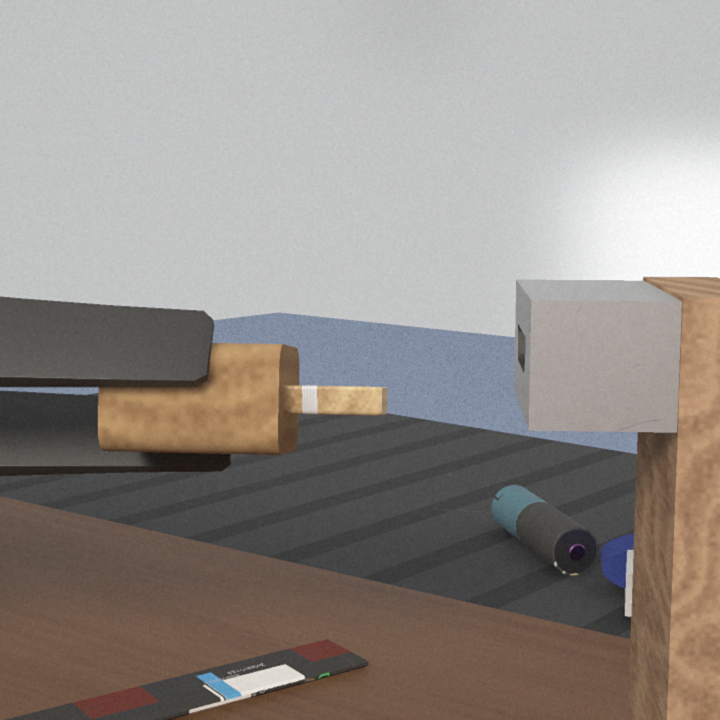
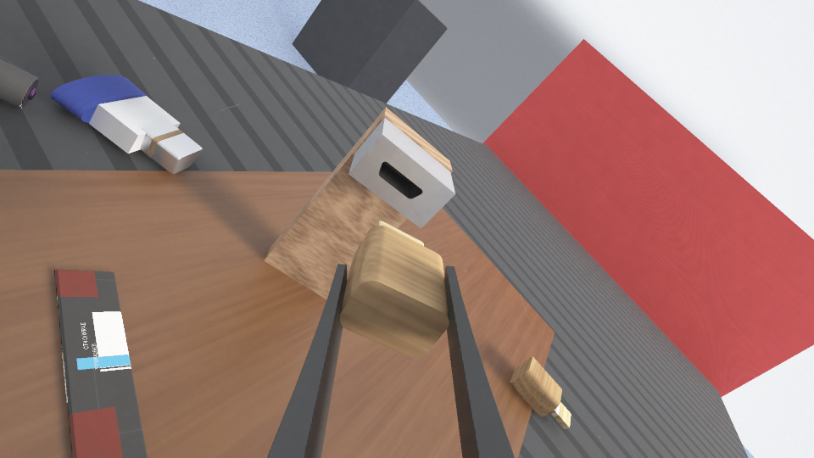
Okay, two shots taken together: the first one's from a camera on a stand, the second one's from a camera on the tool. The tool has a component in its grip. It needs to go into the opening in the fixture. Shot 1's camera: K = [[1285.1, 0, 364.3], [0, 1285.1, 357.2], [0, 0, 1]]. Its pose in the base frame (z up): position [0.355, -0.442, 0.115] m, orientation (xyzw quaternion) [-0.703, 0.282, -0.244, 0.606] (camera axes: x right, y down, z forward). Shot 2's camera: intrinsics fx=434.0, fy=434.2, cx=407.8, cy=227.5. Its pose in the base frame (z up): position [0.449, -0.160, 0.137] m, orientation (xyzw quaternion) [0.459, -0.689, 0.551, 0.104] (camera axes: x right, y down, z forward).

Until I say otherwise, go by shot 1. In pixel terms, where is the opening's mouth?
(521, 348)

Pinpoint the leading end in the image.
(384, 401)

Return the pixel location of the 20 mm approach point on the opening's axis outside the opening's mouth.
(405, 347)

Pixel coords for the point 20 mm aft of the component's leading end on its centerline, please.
(267, 398)

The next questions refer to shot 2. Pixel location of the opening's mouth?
(399, 181)

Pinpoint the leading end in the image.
(399, 236)

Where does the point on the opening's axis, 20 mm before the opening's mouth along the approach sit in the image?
(398, 204)

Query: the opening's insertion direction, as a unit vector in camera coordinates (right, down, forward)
[0.00, -0.49, 0.87]

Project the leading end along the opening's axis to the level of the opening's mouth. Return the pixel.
(400, 206)

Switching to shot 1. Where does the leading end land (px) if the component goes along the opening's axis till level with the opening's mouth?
(523, 402)

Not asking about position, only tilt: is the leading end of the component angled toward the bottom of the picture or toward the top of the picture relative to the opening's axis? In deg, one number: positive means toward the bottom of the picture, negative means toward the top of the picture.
0.4

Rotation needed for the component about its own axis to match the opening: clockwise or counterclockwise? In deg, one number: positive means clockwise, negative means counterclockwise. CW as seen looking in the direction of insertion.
10.0

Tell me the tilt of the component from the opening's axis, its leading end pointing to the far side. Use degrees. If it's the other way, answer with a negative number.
-1.1

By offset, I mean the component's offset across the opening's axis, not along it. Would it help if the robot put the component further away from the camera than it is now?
Yes

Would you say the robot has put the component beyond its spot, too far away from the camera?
No

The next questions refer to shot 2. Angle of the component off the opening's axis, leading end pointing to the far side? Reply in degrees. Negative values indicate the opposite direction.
0.9
